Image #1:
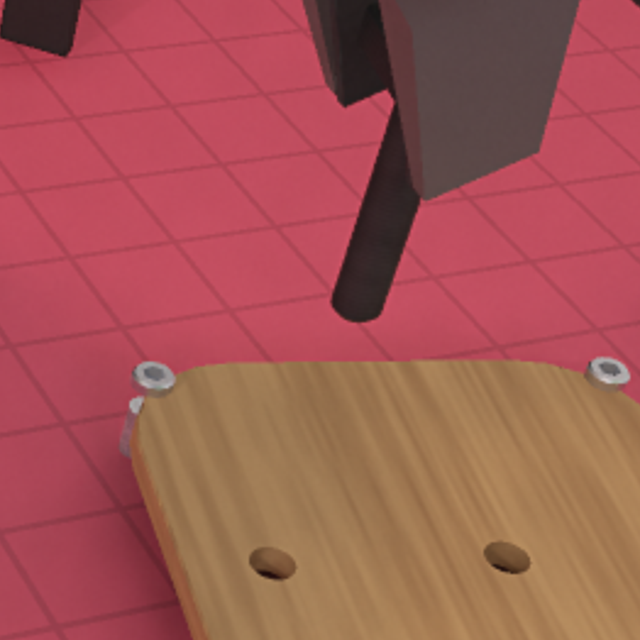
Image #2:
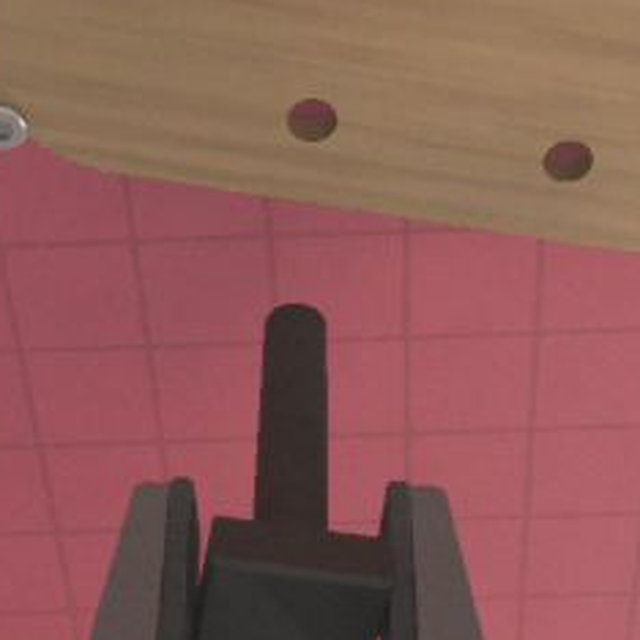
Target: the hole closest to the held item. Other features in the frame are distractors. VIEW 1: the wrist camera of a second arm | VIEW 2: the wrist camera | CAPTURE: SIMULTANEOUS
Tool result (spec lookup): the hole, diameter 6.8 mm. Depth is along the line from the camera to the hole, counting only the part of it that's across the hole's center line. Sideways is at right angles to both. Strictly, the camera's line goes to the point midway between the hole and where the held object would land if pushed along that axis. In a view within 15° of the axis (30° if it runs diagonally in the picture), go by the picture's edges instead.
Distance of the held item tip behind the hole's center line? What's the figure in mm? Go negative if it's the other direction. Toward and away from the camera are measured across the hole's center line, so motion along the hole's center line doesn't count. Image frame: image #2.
-0.1
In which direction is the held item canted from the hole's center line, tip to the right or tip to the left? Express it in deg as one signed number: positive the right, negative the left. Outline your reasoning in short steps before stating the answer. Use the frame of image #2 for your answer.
Tip at (295, 321)
30 mm back along its center line: (289, 556)
If it were straight, that would be at (292, 553)
The difference has a component of 2.8 px to the left
At about 11.98 px/mm, that's 2.8 / 11.98 = 0.2 mm
Its tail end leans asin(0.2 / 30) = 0° that way
Answer: 0
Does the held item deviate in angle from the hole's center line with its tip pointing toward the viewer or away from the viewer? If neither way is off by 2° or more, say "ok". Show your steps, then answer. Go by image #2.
Tip at (295, 321)
30 mm back along its center line: (289, 556)
If it were straight, that would be at (292, 553)
The difference has a component of 3.0 px away from the viewer
At about 8.31 px/mm, that's 3.0 / 8.31 = 0.4 mm
Its tail end leans asin(0.4 / 30) = 1° that way, so its tip points toward the viewer
Answer: ok
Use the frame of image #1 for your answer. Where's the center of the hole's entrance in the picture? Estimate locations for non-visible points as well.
(272, 563)
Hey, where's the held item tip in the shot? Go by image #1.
(354, 311)
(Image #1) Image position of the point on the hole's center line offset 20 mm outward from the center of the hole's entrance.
(311, 454)
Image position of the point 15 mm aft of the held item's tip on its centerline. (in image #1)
(388, 208)
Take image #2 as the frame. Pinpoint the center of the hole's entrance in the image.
(312, 120)
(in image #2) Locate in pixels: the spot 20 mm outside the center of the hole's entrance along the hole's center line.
(312, 205)
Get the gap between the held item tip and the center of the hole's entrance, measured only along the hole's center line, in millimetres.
41.8
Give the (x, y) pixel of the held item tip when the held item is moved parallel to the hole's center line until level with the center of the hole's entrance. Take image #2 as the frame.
(299, 119)
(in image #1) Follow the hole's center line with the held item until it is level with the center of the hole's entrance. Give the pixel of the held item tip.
(267, 555)
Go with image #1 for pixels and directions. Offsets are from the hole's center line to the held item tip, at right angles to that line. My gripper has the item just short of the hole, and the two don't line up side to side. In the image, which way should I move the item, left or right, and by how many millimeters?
Right, 1.0 mm
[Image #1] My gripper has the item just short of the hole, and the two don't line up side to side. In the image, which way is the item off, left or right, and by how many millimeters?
Left, 1.0 mm
